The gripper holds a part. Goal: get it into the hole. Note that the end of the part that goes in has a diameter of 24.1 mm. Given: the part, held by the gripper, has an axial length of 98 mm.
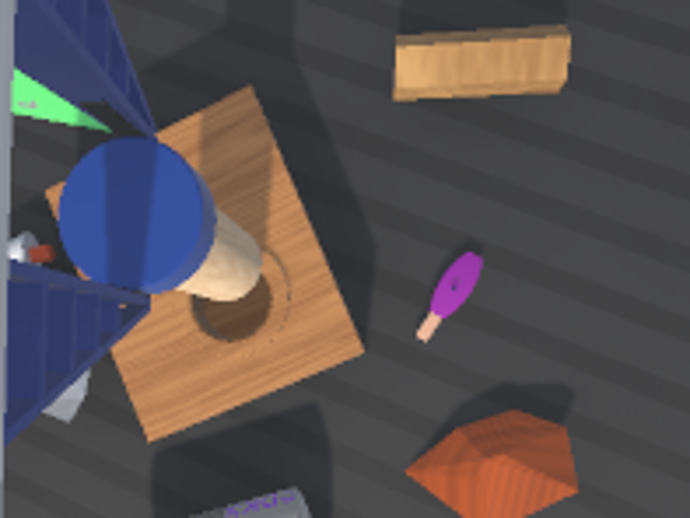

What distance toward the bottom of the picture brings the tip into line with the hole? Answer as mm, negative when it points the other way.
10.9
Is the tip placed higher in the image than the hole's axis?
Yes
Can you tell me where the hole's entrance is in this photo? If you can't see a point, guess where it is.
(230, 298)
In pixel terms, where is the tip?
(224, 263)
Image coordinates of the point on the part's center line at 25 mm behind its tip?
(207, 254)
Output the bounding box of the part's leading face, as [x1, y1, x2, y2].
[188, 225, 261, 301]
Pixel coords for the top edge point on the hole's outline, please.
(230, 258)
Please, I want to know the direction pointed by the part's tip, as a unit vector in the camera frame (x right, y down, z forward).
[0.24, -0.06, 0.97]
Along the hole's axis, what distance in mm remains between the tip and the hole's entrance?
Hard to tell from nearly end-on: roughly 0 to 15 mm. A side view would help.
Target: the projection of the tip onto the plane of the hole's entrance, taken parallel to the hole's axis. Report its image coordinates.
(227, 265)
